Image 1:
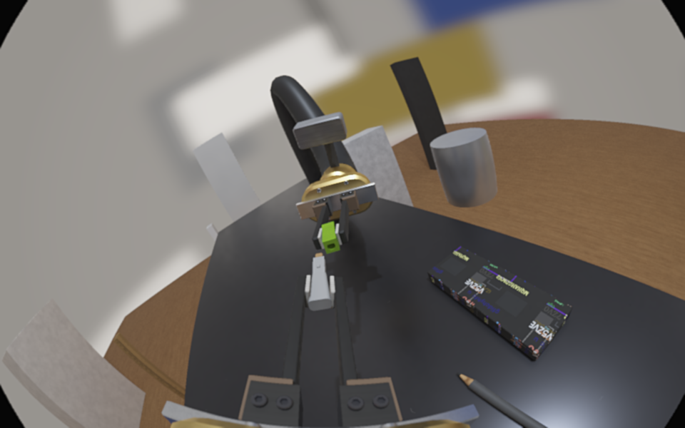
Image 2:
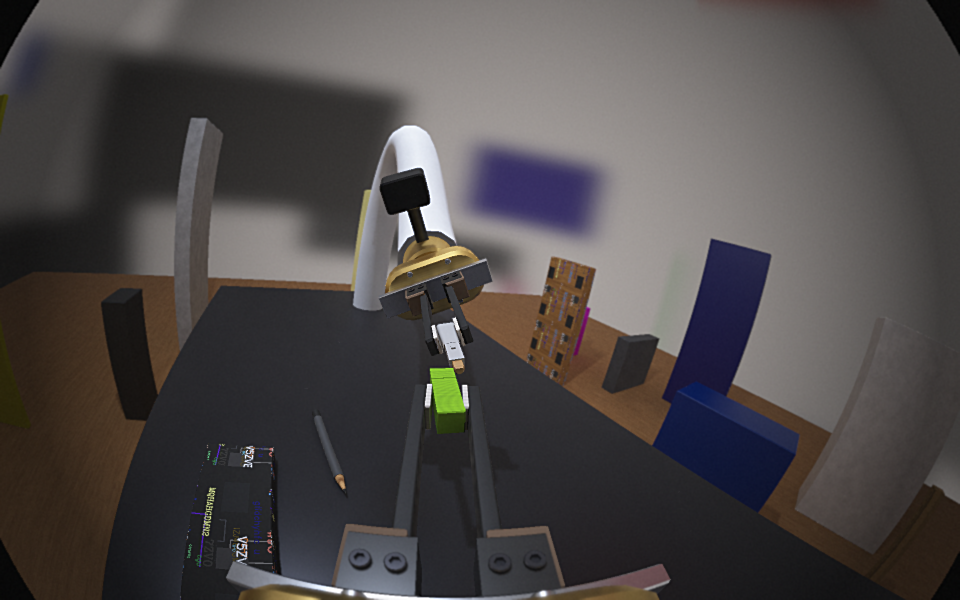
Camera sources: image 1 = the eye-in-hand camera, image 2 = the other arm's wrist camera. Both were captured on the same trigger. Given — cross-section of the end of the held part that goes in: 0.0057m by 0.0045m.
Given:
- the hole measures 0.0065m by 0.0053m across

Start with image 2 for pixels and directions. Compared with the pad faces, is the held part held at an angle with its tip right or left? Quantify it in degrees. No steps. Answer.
1° right

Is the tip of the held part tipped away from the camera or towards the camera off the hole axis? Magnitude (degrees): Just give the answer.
0°

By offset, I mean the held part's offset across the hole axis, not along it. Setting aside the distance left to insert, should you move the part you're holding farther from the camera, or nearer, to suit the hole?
Nearer

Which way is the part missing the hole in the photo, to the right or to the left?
It's missing it to the right.

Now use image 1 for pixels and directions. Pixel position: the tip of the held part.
(319, 254)

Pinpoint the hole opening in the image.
(331, 246)

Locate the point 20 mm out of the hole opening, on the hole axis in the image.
(332, 259)

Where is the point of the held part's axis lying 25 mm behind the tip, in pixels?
(319, 273)

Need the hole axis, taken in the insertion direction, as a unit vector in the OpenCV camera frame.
[-0.10, -0.35, 0.93]

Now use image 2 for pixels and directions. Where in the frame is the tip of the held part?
(459, 370)

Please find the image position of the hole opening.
(441, 378)

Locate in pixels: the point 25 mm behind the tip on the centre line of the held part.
(452, 349)

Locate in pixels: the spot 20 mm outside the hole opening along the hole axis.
(437, 359)

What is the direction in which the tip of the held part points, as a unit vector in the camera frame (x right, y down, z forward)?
[0.22, 0.30, -0.93]

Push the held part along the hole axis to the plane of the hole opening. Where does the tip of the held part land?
(462, 377)

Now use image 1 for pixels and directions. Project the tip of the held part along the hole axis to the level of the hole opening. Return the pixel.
(319, 249)

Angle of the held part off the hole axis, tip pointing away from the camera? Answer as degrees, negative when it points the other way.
0
